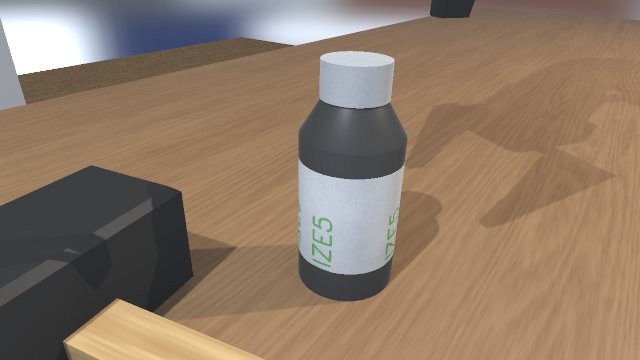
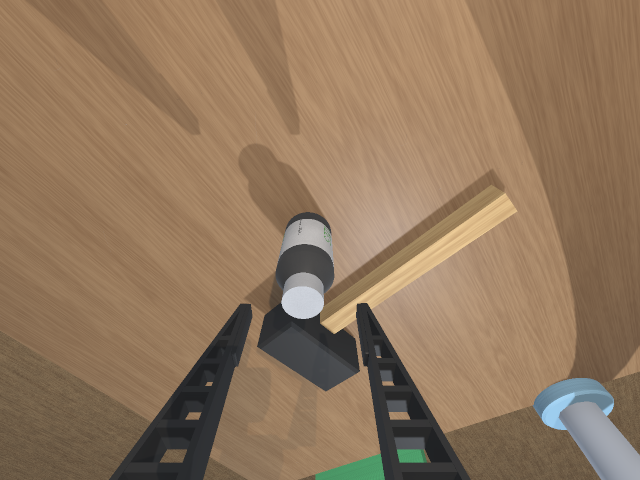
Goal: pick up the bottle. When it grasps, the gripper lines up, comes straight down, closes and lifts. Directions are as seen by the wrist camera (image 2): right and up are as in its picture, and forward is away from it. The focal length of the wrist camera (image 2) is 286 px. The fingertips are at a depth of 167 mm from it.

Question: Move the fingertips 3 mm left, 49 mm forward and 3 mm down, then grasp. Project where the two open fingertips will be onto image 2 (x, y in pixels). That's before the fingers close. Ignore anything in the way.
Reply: (263, 297) and (343, 297)

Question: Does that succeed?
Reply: No

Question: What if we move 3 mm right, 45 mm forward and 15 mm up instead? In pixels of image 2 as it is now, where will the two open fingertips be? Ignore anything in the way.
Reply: (269, 275) and (351, 274)

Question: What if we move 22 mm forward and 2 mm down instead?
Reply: (259, 304) and (352, 304)
